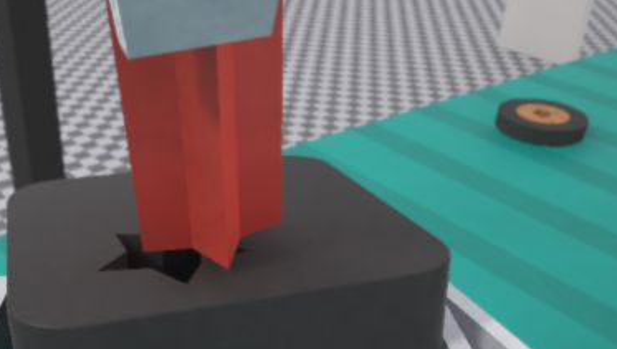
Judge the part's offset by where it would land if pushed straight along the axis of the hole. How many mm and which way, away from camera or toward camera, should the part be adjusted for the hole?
1 mm toward the camera.
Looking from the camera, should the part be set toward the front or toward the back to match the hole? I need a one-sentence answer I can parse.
It should be set toward the front.
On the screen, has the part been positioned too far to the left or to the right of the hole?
It has been positioned too far to the right.
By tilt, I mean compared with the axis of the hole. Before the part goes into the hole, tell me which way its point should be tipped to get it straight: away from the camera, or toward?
Toward
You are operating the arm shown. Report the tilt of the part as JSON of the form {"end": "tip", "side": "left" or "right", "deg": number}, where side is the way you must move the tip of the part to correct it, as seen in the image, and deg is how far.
{"end": "tip", "side": "left", "deg": 2}
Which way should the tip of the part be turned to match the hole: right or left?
Left
